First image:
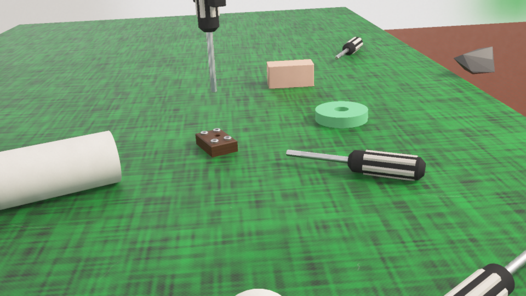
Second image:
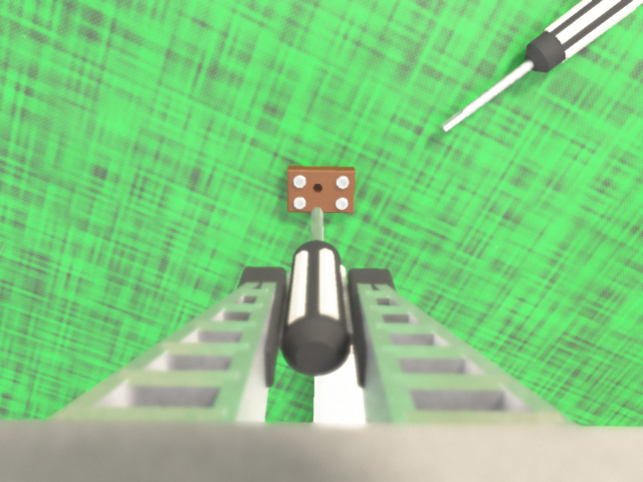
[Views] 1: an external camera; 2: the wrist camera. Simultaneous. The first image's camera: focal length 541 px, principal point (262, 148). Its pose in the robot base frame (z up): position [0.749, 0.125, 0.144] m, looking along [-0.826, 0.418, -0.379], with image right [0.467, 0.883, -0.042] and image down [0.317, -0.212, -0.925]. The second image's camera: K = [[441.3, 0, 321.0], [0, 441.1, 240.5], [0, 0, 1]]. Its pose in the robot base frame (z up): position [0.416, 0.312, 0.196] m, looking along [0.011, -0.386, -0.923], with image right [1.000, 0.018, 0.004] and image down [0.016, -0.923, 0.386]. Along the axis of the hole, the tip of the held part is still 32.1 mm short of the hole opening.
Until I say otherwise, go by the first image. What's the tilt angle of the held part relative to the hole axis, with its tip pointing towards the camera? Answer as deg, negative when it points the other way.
0
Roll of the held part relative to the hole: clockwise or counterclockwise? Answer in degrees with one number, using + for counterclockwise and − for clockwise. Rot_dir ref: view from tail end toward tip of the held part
0
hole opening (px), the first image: (217, 135)
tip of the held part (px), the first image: (213, 91)
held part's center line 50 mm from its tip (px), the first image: (208, 17)
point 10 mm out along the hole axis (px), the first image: (216, 122)
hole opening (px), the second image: (317, 188)
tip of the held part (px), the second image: (317, 211)
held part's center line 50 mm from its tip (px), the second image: (316, 272)
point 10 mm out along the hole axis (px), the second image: (317, 194)
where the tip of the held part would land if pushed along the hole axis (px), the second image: (317, 188)
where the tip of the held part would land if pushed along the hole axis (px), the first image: (217, 135)
